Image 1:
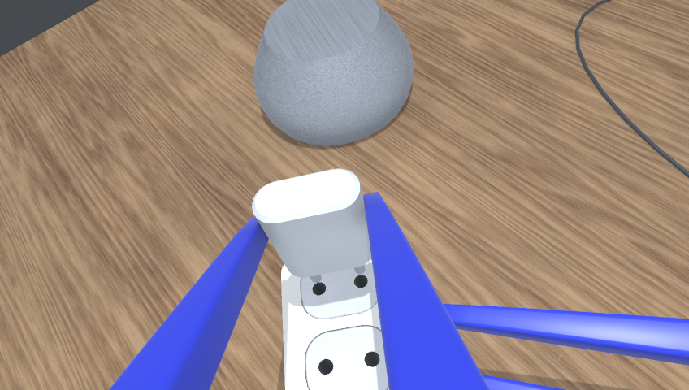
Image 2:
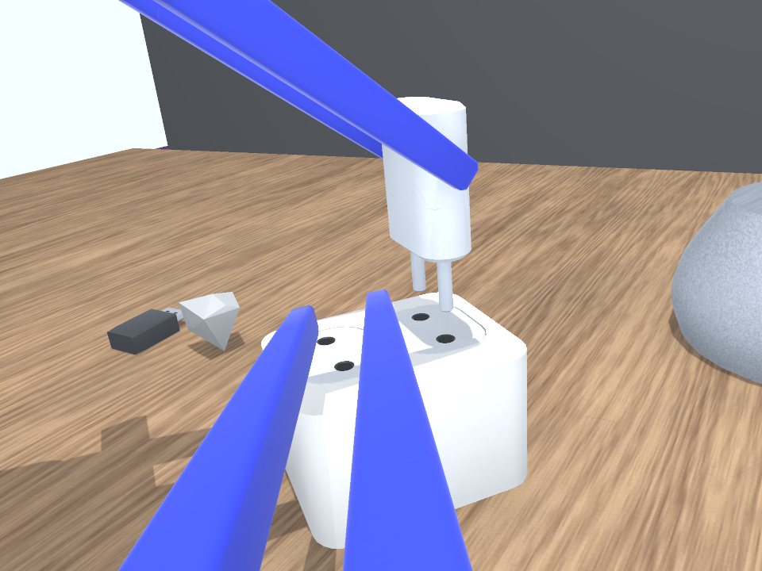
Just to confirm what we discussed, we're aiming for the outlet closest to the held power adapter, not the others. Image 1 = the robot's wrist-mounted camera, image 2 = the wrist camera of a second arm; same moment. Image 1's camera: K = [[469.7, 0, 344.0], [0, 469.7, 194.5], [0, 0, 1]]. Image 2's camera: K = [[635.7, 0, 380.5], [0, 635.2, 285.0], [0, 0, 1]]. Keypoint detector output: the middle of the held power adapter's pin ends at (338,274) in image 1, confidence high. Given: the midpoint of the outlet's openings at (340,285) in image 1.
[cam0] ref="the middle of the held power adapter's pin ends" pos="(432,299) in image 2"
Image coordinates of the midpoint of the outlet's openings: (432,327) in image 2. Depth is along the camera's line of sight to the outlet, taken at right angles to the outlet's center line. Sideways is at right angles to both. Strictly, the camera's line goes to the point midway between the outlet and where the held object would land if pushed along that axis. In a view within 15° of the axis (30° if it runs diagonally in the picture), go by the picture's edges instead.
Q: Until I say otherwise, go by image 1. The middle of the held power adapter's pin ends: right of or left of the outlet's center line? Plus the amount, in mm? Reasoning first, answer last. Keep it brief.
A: Tip at (338,274), outlet at (340,285)
Gap along the axis ≈ 10.6 mm
Pushed straight in, it lands at (342,284)
Its miss has a component of 2.7 px right
Scale that way ≈ 2.25 px/mm
Offset = 2.7 / 2.25 = 1.2 mm
Answer: 1.2 mm right
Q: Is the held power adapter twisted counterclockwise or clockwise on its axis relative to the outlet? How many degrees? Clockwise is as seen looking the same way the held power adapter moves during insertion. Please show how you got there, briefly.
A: Across its tip, its midline runs from (312,279) to (365,269)
Matched to the outlet, that would run from (311,279) to (365,269)
So it's rolled about 1° counterclockwise
Answer: 1° counterclockwise
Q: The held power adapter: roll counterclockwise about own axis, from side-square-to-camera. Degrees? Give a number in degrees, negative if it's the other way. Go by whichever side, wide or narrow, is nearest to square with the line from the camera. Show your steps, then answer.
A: Across its tip, its midline runs from (312,279) to (365,269)
Square to the camera, that would run from (313,285) to (363,263)
So it's rolled about 13° clockwise
Answer: -13
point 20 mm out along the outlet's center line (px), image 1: (331,265)
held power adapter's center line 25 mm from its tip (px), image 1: (327,247)
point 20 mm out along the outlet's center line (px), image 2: (429,271)
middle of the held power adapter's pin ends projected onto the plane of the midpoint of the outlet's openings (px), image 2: (434,328)
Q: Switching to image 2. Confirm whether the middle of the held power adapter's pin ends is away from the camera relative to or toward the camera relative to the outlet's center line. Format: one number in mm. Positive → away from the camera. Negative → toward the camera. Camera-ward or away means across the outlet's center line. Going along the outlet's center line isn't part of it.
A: -1.1
